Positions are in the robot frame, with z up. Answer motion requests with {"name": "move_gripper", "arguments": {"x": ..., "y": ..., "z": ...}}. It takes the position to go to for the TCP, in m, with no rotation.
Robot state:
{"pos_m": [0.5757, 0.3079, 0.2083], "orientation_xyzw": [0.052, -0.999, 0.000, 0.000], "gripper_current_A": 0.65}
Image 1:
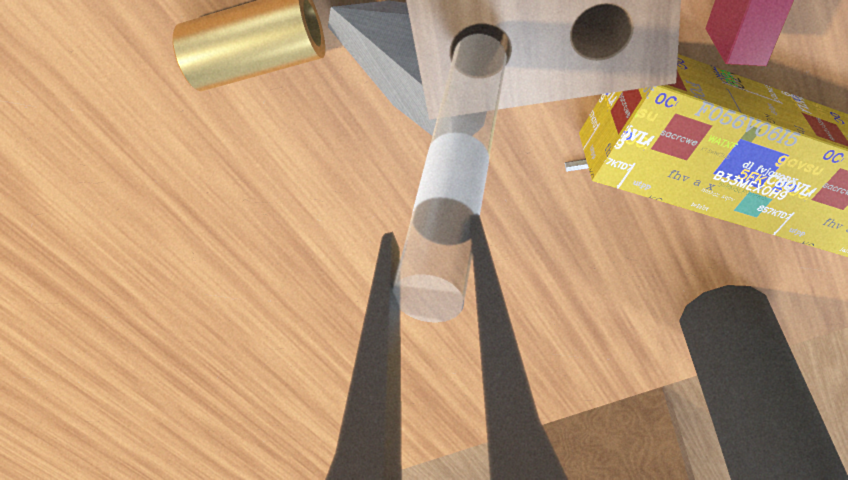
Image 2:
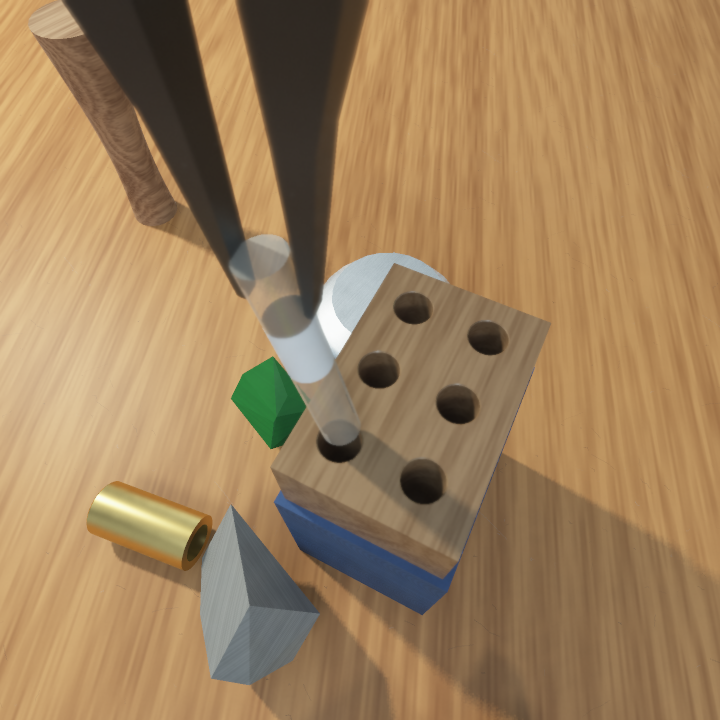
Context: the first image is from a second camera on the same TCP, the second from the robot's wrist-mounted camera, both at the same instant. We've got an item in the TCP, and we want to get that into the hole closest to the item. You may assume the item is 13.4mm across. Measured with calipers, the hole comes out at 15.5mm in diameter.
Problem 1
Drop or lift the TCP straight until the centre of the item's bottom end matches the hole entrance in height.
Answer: {"name": "move_gripper", "arguments": {"x": 0.5757, "y": 0.3079, "z": 0.2024}}
